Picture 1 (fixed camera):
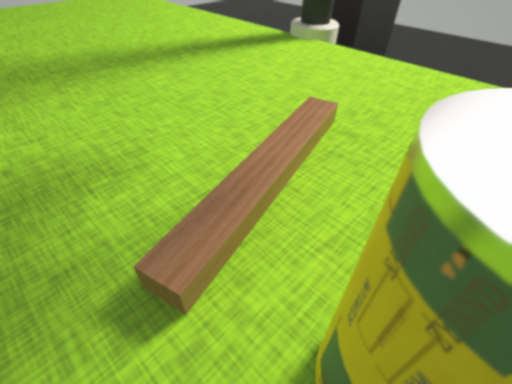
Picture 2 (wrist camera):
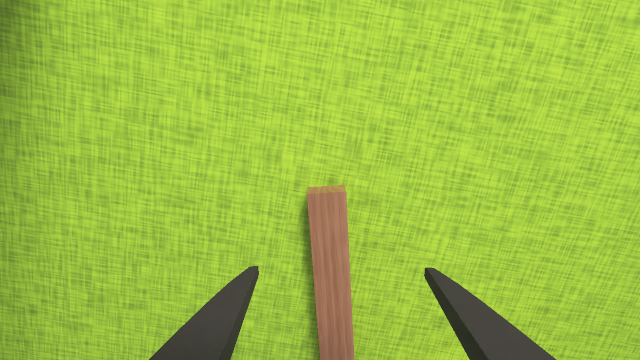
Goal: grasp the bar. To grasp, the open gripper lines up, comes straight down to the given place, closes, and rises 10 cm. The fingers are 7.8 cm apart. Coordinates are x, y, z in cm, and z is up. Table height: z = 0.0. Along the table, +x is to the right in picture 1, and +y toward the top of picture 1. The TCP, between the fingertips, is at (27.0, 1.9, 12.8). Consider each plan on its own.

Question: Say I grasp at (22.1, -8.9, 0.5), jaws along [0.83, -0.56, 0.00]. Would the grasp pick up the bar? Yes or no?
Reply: Yes

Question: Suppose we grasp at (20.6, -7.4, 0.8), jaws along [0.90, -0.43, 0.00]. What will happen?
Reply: It's held firmly, and lifts cleanly.

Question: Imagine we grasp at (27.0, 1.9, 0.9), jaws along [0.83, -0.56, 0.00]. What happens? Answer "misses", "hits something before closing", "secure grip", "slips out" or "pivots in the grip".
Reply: secure grip

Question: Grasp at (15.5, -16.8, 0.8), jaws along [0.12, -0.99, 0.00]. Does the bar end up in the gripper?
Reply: No

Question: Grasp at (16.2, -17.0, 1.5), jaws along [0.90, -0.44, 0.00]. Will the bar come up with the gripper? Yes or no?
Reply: Yes

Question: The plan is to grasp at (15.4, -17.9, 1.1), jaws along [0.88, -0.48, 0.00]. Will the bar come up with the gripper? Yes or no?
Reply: Yes

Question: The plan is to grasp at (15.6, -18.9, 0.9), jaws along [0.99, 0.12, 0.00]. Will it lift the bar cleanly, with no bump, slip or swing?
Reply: No

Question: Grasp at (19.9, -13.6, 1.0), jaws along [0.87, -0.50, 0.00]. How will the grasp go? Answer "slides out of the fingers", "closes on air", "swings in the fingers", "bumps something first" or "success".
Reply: success
